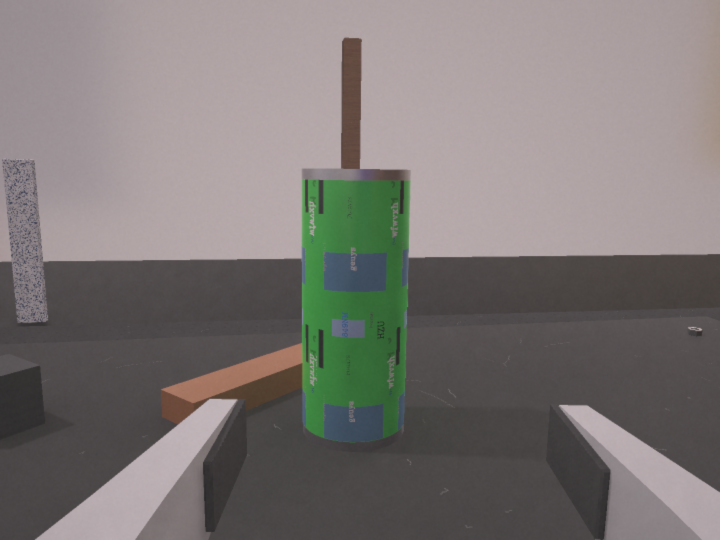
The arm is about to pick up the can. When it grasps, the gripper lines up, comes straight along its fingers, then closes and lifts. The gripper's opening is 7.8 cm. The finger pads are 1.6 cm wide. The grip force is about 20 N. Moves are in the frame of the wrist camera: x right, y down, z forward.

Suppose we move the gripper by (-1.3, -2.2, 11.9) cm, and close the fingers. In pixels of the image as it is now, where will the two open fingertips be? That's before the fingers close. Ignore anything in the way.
(269, 309) and (435, 311)

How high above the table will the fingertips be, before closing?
6.8 cm

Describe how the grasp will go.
A finger catches its edge, and pushes it aside.
